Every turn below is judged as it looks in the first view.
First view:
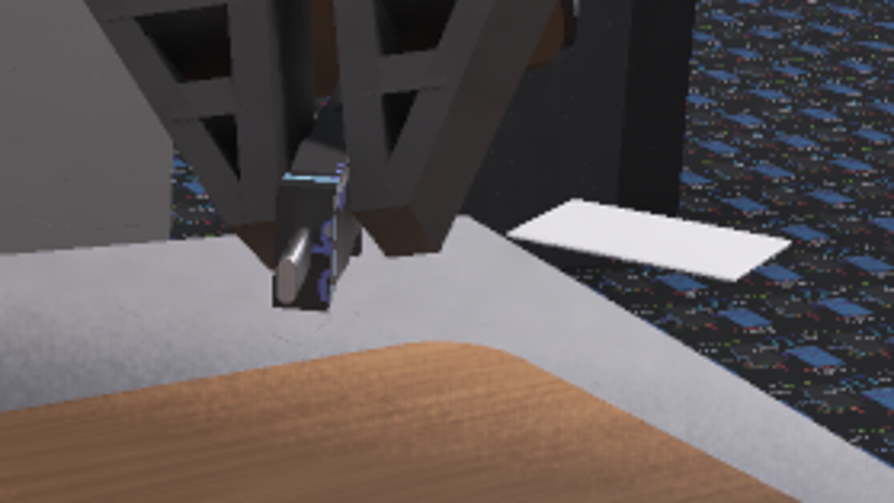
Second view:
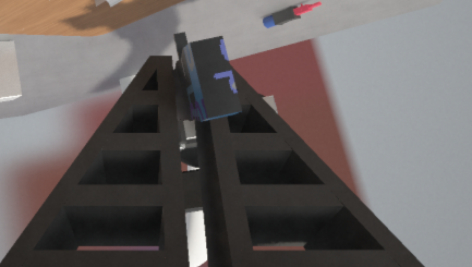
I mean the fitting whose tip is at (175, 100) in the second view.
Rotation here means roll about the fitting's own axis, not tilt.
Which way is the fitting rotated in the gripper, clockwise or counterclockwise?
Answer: Clockwise
